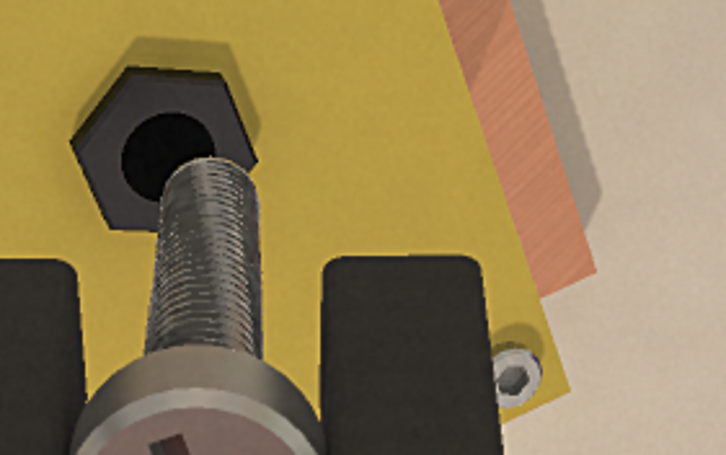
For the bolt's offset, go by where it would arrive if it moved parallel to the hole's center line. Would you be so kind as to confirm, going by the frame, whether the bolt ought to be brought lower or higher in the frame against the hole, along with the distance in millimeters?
Lower, 3.0 mm

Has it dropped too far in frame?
No

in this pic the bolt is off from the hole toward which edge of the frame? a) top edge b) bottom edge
a

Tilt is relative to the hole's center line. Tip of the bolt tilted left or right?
Right

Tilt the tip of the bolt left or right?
Left

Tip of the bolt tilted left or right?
Right

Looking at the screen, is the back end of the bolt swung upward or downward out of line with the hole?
upward

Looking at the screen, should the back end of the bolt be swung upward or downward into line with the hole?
downward

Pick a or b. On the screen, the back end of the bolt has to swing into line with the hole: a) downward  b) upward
a
